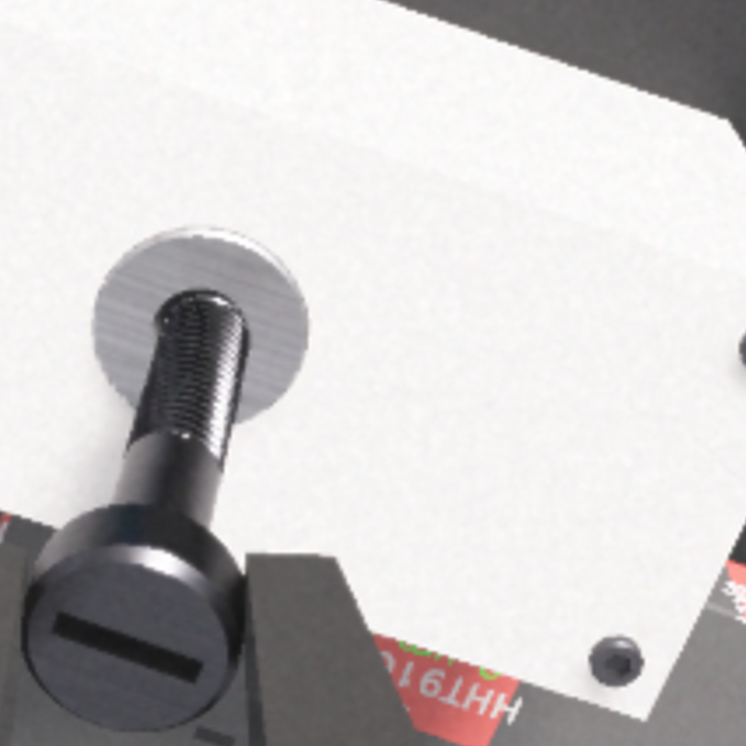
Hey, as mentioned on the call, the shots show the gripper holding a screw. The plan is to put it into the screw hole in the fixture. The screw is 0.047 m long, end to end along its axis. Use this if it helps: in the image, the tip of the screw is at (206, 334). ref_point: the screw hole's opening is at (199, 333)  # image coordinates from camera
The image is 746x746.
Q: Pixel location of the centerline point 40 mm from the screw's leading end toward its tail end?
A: (141, 591)
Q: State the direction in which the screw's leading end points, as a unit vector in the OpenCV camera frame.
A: [0.13, -0.41, 0.90]
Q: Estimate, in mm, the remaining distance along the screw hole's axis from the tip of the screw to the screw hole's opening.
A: 9.1 mm
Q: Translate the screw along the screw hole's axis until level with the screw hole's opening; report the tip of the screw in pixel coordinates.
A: (210, 295)
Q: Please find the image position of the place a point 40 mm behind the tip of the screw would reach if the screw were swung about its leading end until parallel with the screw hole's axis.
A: (182, 561)
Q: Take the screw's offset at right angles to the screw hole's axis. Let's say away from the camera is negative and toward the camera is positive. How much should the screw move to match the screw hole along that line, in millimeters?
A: -3.9 mm
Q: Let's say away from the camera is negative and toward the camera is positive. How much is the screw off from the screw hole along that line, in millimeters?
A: +3.9 mm
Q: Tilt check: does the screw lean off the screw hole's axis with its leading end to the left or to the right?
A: Right
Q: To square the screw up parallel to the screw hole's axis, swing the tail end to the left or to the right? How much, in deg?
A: Right, 4°
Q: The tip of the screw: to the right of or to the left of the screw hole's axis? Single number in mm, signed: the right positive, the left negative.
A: 0.6
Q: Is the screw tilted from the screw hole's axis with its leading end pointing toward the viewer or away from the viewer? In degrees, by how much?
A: Toward, 4°
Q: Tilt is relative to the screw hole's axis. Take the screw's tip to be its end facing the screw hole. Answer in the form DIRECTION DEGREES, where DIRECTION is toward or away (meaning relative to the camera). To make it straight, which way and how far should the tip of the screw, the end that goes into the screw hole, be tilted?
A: away 4
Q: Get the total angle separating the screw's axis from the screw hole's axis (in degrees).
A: 6°
